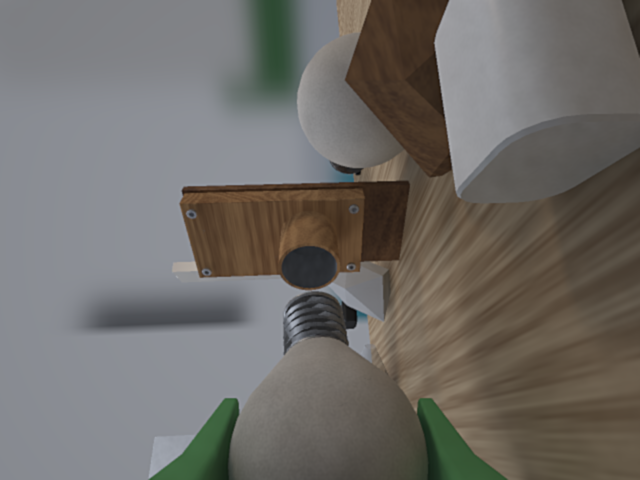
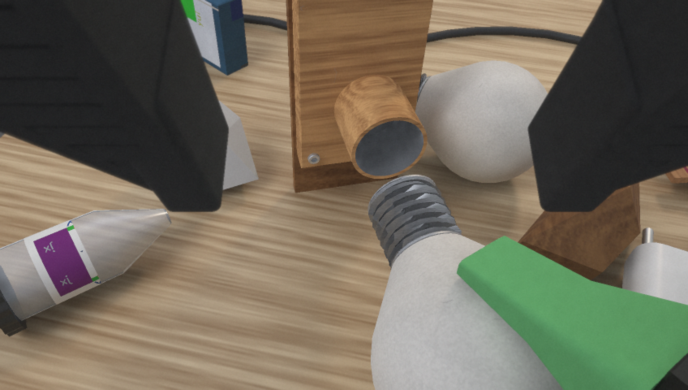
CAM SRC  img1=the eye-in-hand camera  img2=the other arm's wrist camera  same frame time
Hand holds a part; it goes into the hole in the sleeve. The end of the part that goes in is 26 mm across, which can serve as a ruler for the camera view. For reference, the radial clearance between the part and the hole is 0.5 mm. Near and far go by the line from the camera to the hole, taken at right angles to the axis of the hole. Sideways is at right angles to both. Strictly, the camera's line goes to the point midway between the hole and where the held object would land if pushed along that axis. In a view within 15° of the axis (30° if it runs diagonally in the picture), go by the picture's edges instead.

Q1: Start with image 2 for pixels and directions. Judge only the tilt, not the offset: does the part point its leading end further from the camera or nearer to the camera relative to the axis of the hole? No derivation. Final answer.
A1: nearer
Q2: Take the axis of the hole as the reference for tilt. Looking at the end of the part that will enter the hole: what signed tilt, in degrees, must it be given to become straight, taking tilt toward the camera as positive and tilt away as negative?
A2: -4°
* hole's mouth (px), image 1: (309,267)
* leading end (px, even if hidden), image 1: (312,311)
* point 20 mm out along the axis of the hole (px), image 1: (310,297)
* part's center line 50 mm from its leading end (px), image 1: (324,421)
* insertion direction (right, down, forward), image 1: [-0.05, -0.59, 0.80]
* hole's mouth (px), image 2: (389,149)
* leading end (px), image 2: (401,199)
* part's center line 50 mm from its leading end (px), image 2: (462,327)
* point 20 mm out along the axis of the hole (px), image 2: (406,185)
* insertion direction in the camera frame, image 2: [-0.24, -0.69, 0.68]
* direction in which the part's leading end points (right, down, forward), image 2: [-0.28, -0.73, 0.63]
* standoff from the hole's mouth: 25.0 mm
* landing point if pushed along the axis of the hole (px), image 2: (380,152)
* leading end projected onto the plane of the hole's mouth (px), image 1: (311,273)
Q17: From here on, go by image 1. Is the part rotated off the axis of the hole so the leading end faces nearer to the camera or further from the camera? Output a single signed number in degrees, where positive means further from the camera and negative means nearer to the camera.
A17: 2
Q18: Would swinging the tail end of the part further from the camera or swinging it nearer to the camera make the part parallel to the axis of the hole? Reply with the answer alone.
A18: further
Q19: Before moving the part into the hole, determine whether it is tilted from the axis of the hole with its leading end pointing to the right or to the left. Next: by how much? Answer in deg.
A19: left, 3°
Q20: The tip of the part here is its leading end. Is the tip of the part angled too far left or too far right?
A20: Too far left
